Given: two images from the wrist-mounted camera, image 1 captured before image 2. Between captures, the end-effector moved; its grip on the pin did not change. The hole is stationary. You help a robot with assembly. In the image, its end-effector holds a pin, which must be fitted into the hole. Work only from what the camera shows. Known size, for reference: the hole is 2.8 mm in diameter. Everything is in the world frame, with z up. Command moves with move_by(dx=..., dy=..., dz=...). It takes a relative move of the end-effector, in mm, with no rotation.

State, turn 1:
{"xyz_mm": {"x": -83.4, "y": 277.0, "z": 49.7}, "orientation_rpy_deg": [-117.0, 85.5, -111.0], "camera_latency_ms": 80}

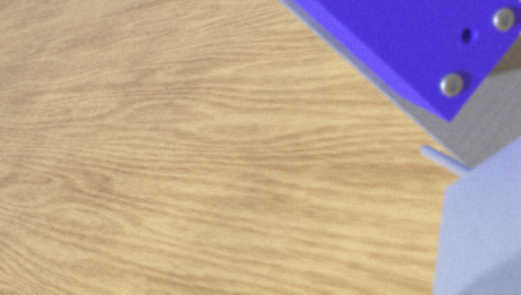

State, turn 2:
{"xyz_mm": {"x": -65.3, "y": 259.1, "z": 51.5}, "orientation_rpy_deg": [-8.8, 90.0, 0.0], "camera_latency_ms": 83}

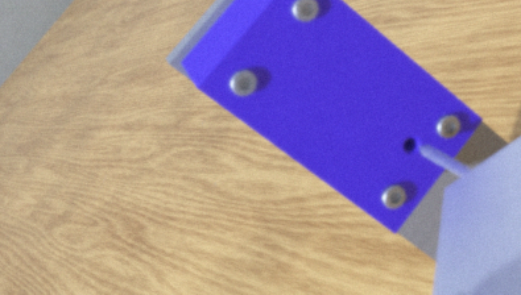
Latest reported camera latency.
83 ms
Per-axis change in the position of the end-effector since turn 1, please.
{"x": 18.1, "y": -17.9, "z": 1.8}
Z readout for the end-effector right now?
51.5
